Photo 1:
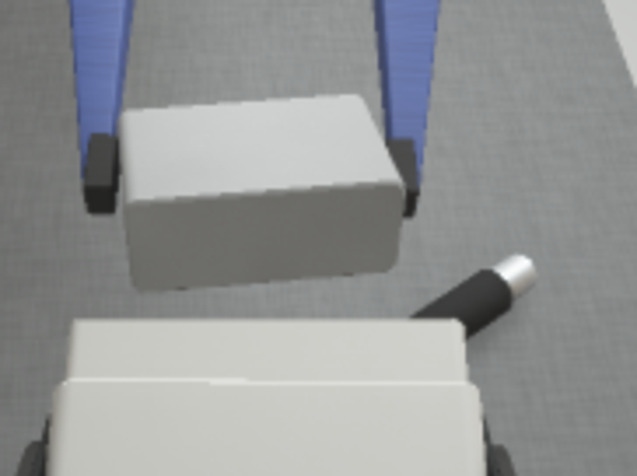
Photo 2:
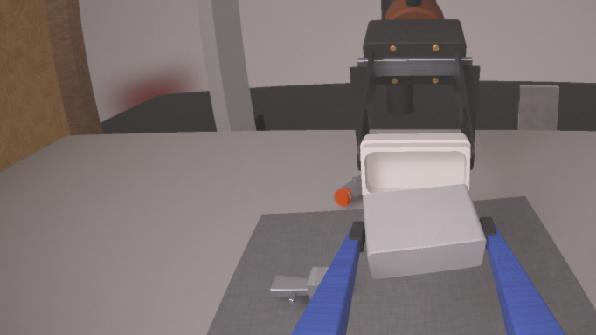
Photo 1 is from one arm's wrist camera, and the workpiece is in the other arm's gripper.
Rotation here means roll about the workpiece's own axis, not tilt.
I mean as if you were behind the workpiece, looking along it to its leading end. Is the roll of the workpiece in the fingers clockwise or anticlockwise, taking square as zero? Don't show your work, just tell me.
Clockwise
